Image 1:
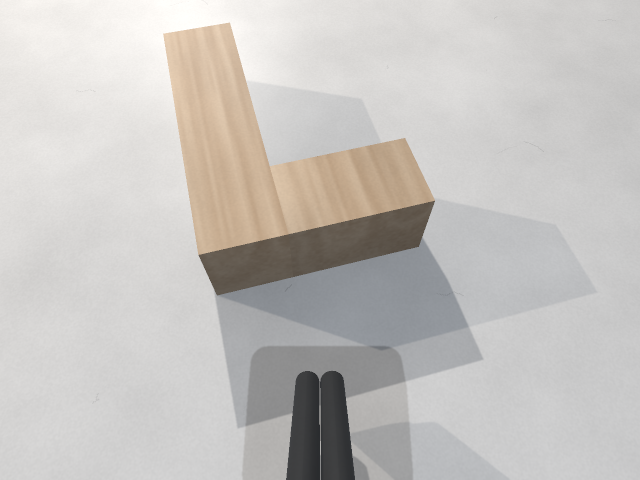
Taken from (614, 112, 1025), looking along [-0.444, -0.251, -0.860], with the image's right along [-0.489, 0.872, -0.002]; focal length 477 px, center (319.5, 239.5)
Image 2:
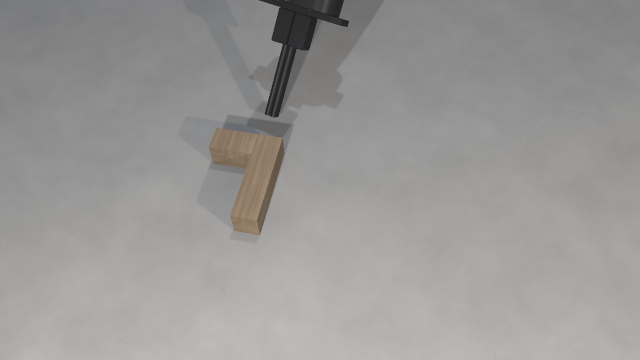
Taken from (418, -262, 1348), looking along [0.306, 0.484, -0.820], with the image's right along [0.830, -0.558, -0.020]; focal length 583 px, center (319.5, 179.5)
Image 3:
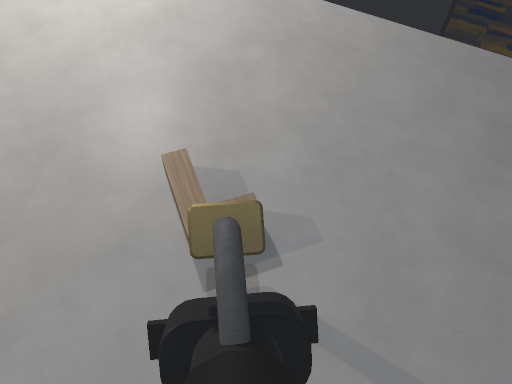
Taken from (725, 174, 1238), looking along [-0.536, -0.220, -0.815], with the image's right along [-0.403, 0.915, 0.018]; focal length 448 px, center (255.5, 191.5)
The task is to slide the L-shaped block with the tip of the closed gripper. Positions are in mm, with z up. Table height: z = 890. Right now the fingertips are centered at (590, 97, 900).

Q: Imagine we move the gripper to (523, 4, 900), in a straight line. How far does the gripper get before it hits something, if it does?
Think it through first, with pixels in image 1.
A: Path of the gripper's tip: (319, 393) to (185, 104)
Height above the table: 10 mm to 10 mm
After 34 mm, a finger hits the L-shaped block at (254, 263).
Answer: About 34 mm
